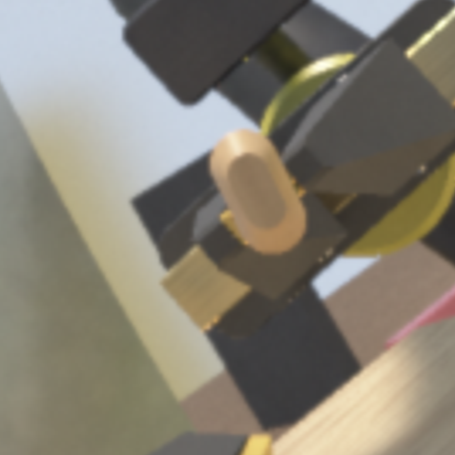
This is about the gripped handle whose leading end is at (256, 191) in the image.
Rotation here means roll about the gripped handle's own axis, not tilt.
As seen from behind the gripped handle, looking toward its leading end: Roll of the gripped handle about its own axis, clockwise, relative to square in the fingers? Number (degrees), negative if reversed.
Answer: -16
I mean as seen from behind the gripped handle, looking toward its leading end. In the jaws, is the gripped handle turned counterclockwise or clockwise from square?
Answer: Counterclockwise
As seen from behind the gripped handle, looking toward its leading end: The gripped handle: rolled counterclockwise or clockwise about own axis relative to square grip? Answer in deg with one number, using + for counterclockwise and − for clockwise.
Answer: 16
